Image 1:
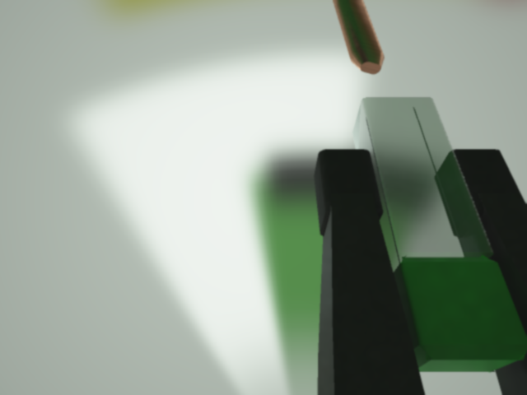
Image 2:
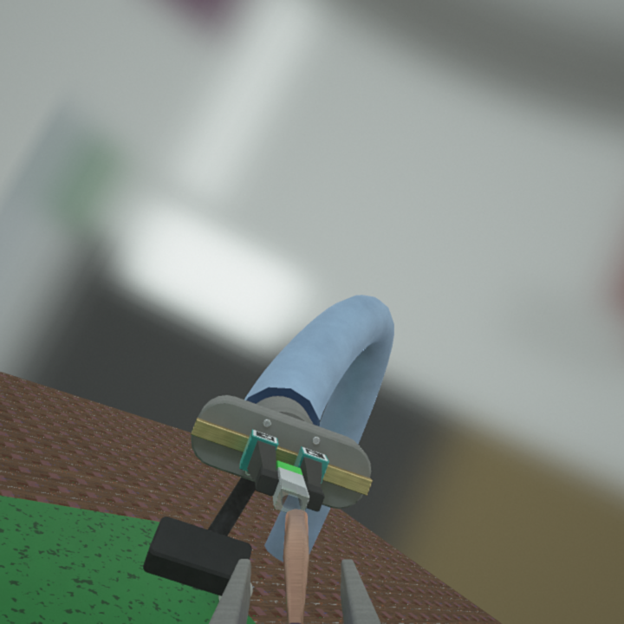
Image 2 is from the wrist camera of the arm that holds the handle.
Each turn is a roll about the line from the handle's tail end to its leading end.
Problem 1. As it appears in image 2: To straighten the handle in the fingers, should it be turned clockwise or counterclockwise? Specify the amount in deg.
0 degrees
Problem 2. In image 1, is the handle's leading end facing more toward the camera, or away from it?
toward
